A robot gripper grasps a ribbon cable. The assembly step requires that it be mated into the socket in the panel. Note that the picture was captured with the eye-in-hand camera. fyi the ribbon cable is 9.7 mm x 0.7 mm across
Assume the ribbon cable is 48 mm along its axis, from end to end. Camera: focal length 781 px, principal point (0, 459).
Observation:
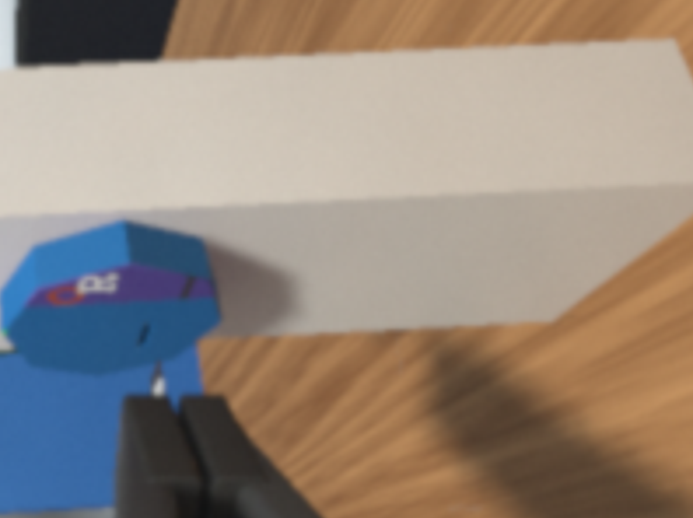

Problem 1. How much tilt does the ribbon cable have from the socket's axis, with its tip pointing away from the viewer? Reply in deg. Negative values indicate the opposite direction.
+1

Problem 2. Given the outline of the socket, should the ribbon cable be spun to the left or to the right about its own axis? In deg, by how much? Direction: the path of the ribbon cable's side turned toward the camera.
Hard to tell from this view: probably between 12 degrees left and 25 degrees right. A closer look or another angle would help.

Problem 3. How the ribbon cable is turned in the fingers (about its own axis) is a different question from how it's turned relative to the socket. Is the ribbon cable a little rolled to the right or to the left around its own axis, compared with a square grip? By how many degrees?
Can't tell exactly from this view: somewhere between 14 degrees left and 23 degrees right. I'd look again from closer, or from another side.

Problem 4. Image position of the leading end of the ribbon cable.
(154, 371)

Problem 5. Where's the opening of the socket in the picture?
(145, 335)

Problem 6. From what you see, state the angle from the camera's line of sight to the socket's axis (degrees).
63

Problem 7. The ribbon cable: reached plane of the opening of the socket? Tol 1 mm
no

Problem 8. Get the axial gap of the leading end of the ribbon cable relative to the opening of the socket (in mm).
11

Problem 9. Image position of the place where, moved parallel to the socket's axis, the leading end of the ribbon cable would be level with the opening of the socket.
(149, 328)
